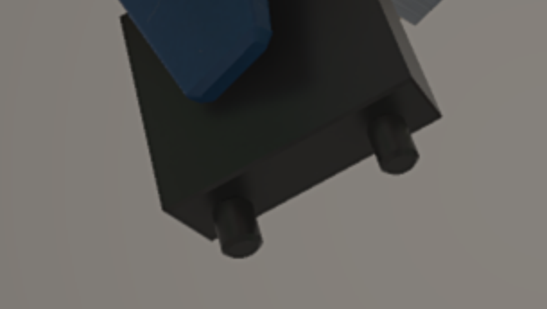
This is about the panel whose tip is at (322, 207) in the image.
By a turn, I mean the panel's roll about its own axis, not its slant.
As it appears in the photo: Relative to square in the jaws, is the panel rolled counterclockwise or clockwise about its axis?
clockwise
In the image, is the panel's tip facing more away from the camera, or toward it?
toward
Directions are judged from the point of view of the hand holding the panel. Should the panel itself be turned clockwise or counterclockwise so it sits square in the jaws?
clockwise
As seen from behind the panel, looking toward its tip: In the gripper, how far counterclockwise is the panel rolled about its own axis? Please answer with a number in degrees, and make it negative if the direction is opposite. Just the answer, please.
20
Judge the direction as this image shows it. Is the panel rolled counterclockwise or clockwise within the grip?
clockwise
